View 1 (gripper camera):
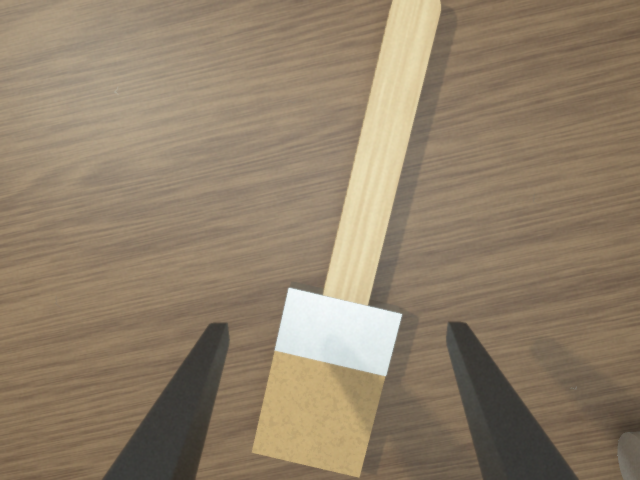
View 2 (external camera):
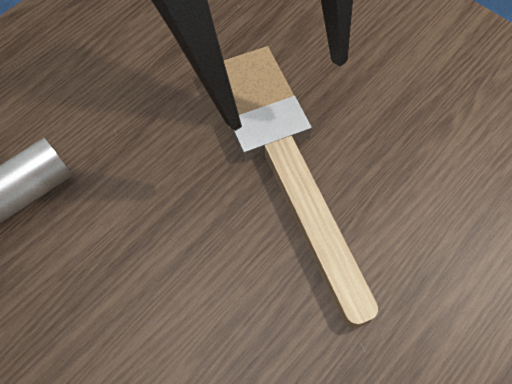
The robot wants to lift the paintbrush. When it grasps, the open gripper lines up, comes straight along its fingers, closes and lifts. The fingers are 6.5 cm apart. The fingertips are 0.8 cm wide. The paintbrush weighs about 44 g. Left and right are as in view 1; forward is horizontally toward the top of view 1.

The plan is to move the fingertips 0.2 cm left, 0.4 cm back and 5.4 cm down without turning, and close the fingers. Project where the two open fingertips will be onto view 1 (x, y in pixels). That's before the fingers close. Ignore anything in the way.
(251, 301) and (412, 300)

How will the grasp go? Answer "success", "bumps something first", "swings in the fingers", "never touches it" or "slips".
success
